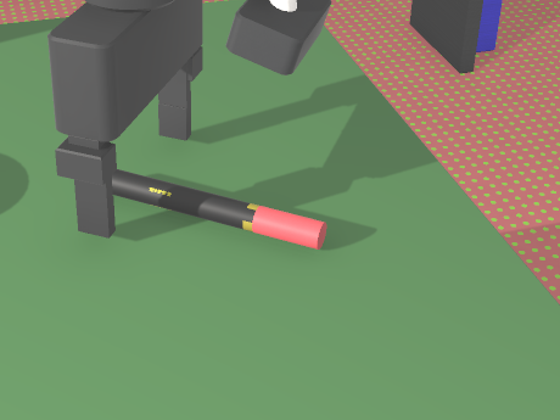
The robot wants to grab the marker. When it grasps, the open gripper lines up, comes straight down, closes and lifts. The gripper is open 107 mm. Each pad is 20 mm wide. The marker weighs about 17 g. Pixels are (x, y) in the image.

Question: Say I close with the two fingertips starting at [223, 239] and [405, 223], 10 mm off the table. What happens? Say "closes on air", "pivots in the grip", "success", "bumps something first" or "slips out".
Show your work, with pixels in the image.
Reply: Way in: clear.
The fingers overlap it by 7 mm from their tips.
They meet a corner or a slope.
That's too steep for friction to hold.
Answer: slips out
